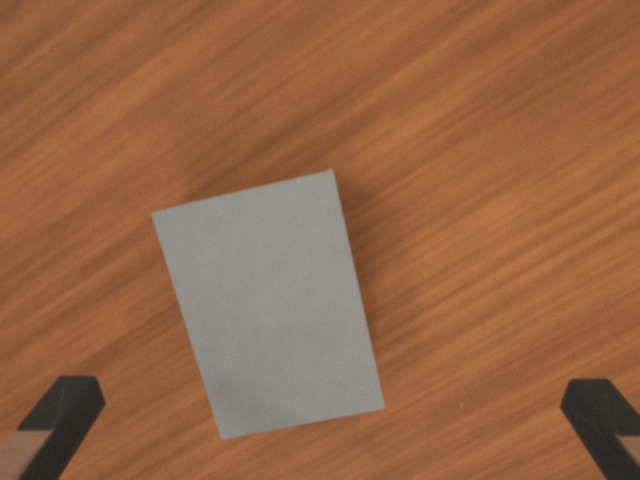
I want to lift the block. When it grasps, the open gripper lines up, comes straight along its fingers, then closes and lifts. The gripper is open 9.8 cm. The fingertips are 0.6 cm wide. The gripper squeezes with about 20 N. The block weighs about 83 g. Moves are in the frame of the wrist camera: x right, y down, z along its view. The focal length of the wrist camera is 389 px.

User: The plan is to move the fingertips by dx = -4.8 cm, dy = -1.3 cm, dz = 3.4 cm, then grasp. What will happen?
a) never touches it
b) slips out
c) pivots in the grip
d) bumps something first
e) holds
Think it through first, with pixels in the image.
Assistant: Open fingertips: [7, 303] and [329, 303]
Their height above the table: 1.9 cm
Way in: a finger hits the block at [334, 334].
Answer: d

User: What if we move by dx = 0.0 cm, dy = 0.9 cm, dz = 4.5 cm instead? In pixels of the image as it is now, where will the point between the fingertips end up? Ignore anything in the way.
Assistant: [326, 365]
